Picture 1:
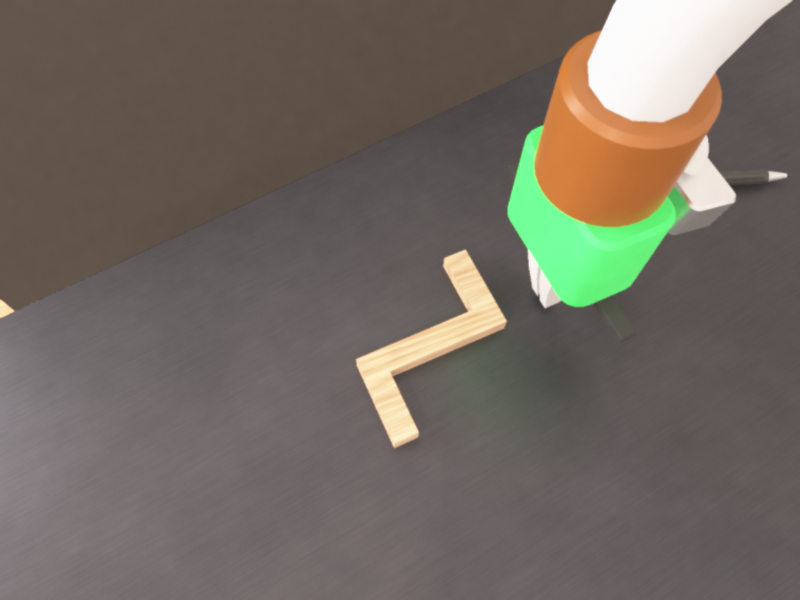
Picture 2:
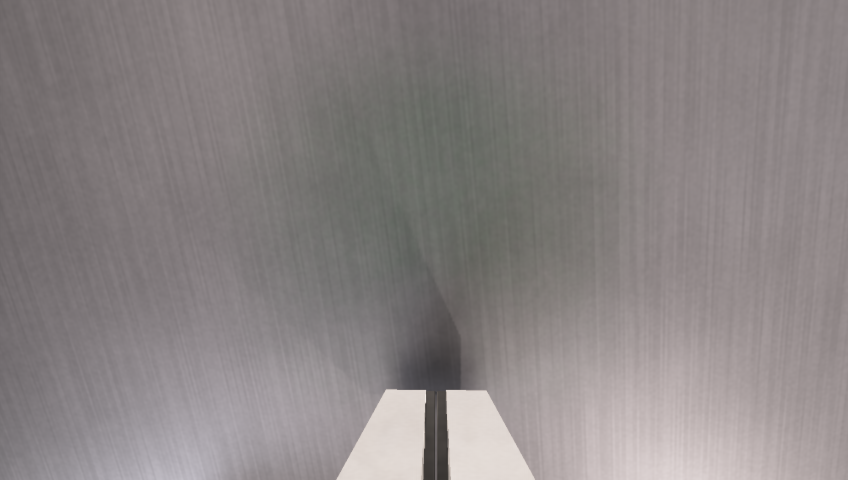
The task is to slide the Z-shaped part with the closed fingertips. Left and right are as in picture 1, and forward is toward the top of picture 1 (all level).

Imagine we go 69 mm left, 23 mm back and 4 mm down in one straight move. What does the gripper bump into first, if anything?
The Z-shaped part
